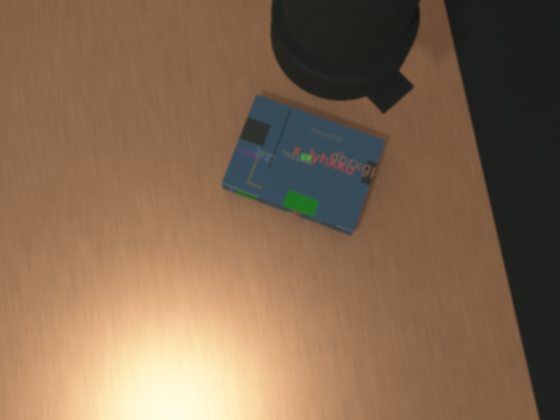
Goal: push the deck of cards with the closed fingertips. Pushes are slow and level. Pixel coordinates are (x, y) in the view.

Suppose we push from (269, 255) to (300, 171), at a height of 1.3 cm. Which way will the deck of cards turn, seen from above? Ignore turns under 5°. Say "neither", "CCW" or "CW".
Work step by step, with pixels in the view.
In the view, it goes mostly up.
The center of mass is at (303, 164).
The push's line passes through the center of mass.
Pushing up, through the center of mass, slides it with almost no turn.
Answer: neither
